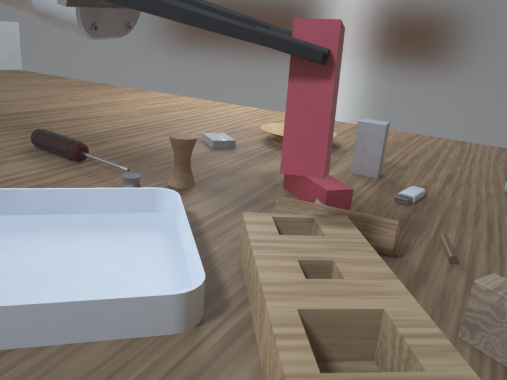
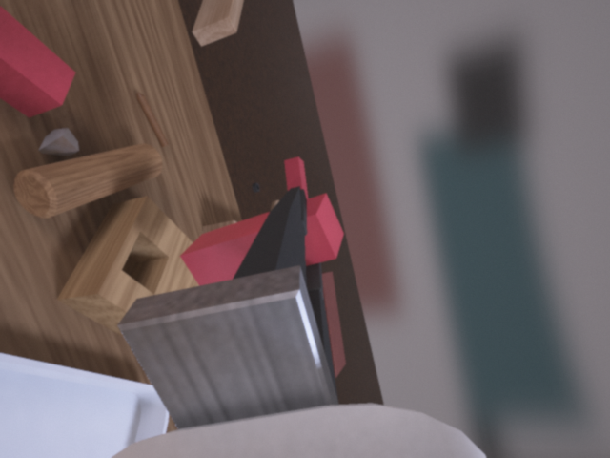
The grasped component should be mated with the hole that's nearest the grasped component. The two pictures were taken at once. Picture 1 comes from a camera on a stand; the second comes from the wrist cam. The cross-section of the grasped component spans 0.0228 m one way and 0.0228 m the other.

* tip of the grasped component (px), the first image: (305, 173)
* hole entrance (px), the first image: (297, 225)
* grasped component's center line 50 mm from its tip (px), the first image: (314, 77)
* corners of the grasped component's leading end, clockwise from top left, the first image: (279, 173), (288, 168), (329, 173), (323, 178)
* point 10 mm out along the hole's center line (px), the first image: (299, 209)
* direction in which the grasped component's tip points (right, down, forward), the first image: [-0.08, 0.98, 0.19]
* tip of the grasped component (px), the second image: (202, 261)
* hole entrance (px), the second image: (147, 263)
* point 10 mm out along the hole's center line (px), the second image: (161, 260)
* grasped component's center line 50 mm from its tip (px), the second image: (281, 239)
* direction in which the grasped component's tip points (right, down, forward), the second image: [-0.88, 0.26, 0.39]
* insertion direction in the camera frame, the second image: [-0.94, 0.17, 0.31]
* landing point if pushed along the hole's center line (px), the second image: (153, 269)
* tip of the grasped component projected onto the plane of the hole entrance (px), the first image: (298, 229)
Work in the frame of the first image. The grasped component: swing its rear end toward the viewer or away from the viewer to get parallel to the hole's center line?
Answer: toward
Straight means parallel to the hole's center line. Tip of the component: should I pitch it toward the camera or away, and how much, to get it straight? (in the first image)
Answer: Away, 8°
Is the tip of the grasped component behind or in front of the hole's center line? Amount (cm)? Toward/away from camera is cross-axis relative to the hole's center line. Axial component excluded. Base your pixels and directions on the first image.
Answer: in front, 0.6 cm
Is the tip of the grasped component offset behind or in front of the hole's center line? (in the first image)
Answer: in front
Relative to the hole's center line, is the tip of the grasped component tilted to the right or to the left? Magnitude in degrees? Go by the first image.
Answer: right, 1°
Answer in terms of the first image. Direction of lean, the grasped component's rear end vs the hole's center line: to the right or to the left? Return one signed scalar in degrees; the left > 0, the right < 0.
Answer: 1
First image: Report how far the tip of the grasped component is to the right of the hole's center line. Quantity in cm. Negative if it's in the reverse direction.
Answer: 0.1
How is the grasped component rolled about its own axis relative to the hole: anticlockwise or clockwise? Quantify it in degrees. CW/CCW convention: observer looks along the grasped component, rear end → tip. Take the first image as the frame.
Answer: clockwise, 23°
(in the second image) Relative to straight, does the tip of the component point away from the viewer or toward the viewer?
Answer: away
